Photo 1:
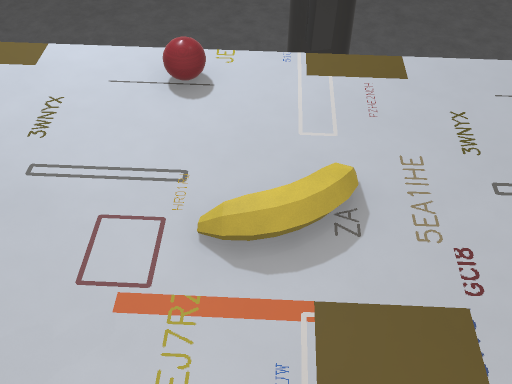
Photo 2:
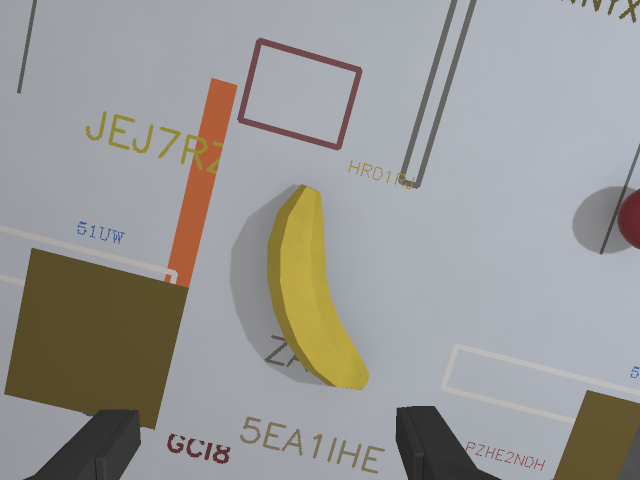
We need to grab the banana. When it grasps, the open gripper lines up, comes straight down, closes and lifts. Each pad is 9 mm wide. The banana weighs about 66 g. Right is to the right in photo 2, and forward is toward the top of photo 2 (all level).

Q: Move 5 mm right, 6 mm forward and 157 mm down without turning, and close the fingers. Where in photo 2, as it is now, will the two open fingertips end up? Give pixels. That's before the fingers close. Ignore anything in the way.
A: (244, 269) and (355, 269)

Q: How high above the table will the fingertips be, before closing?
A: 4 mm

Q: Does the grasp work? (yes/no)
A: yes
